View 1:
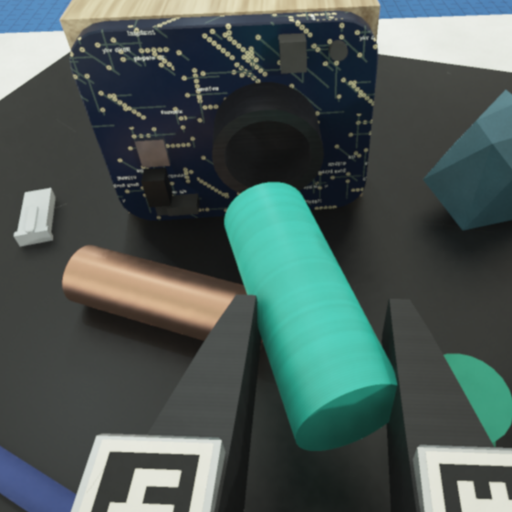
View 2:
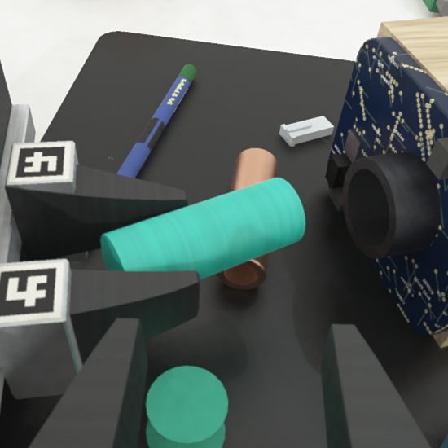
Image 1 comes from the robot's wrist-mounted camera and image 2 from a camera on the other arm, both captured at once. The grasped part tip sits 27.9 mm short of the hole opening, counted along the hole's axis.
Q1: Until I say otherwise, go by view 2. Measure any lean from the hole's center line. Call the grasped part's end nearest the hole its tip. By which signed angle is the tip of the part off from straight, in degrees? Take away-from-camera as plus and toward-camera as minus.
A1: +10°
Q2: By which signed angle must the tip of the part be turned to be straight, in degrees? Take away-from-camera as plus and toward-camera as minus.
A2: -10°
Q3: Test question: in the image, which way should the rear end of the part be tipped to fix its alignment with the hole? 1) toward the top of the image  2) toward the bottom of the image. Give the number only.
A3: 1
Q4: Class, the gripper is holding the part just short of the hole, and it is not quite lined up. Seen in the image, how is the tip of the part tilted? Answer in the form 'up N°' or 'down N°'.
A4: up 9°
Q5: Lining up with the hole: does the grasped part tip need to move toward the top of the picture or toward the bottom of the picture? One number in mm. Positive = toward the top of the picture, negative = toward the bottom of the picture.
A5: -4
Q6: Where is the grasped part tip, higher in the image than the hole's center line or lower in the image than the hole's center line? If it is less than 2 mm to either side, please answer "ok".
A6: Higher
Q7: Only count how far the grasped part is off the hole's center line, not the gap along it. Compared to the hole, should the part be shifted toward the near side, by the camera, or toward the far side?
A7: Toward the far side, 2 mm.
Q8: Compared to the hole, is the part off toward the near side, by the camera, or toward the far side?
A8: Toward the near side, 2 mm.
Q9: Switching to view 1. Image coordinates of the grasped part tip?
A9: (265, 215)
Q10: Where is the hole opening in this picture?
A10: (268, 157)
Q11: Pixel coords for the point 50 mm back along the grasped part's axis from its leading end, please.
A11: (343, 398)
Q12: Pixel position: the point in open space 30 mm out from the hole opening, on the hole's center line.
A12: (273, 231)
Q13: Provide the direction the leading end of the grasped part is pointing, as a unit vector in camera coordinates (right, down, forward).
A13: [-0.33, -0.64, 0.69]
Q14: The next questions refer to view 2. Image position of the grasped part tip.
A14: (284, 210)
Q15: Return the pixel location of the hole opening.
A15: (367, 208)
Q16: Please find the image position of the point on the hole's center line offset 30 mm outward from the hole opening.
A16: (278, 223)
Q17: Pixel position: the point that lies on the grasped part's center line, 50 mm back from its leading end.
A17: (129, 266)
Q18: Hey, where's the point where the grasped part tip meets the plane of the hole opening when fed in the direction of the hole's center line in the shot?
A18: (367, 196)
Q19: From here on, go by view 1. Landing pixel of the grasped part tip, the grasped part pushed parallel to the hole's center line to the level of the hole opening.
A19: (262, 148)
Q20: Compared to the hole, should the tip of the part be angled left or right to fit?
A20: Right.
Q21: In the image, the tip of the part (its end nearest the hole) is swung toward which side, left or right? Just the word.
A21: left
